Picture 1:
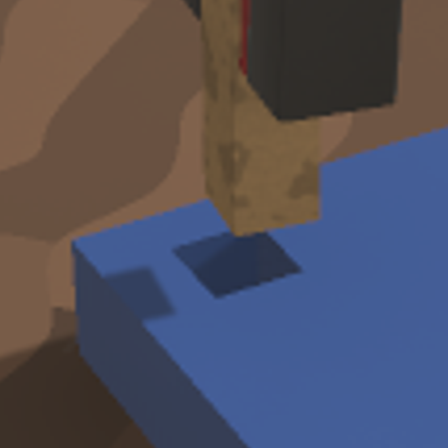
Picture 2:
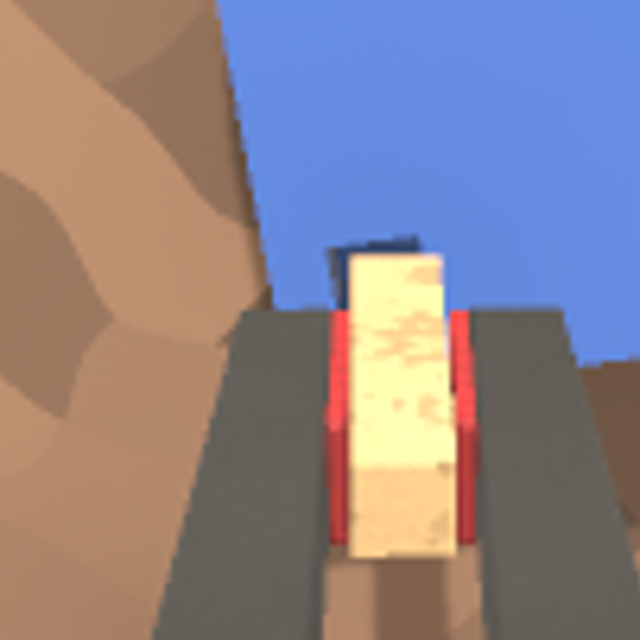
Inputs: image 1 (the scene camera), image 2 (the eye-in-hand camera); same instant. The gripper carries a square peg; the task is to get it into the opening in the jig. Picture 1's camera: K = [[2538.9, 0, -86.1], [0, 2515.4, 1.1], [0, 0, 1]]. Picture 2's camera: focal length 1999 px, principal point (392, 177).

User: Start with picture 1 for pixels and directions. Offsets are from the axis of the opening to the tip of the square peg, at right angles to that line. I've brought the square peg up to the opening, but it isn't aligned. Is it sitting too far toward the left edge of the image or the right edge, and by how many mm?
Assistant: The right edge, 2.2 mm

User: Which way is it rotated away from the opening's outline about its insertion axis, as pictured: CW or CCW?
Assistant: CW

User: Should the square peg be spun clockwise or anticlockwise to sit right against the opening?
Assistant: anticlockwise

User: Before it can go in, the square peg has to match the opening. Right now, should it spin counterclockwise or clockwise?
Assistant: counterclockwise
